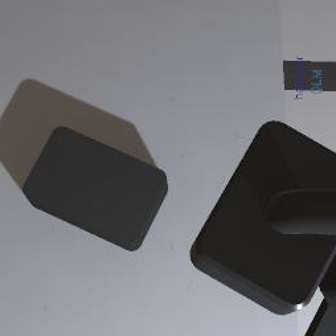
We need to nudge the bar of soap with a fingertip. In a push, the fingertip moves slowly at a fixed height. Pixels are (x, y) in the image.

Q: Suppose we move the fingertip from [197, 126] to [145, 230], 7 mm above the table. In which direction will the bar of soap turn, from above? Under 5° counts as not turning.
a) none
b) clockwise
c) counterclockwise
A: b

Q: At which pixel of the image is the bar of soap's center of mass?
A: [96, 188]

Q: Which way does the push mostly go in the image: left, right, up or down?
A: down
